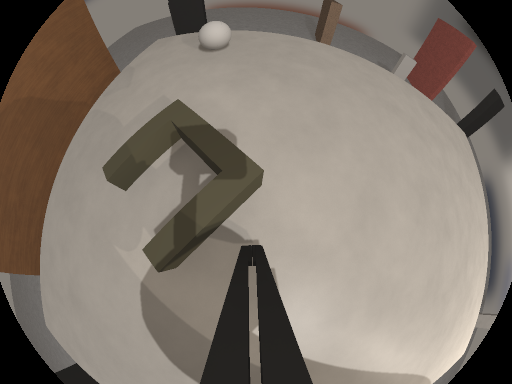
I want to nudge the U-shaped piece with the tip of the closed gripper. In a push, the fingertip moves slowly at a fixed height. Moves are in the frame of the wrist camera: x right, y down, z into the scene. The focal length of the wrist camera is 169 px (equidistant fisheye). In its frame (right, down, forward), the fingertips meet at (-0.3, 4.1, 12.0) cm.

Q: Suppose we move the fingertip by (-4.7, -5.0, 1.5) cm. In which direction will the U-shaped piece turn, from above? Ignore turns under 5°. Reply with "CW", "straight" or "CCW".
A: straight
